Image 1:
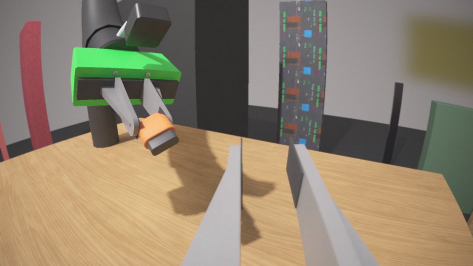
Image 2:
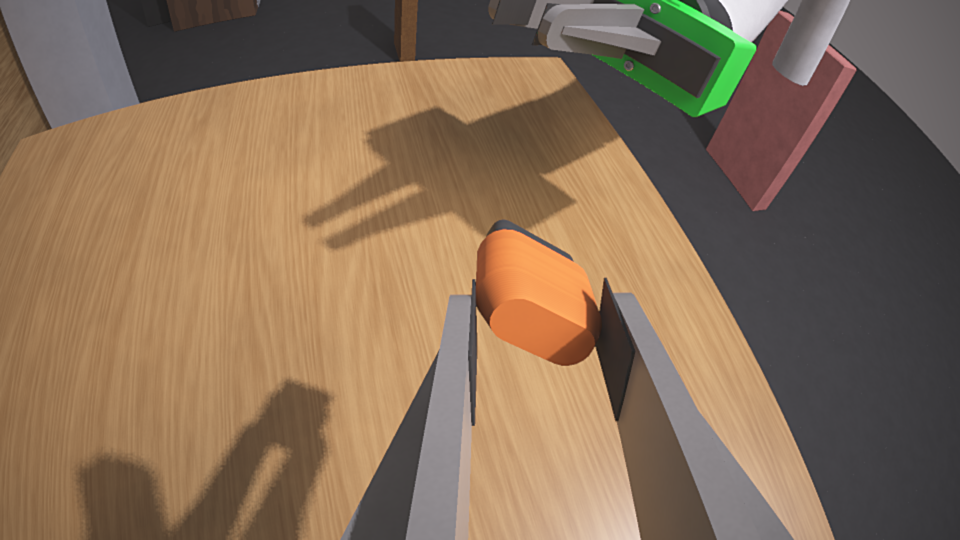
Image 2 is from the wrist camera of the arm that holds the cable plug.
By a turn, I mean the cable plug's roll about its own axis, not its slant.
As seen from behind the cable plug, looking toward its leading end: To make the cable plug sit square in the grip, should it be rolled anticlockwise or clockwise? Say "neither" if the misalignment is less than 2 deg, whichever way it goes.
Anticlockwise
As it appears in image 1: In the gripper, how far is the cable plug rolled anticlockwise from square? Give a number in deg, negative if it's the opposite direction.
31
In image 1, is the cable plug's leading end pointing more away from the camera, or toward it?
Toward
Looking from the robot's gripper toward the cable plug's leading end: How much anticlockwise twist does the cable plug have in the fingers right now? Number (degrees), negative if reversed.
-31
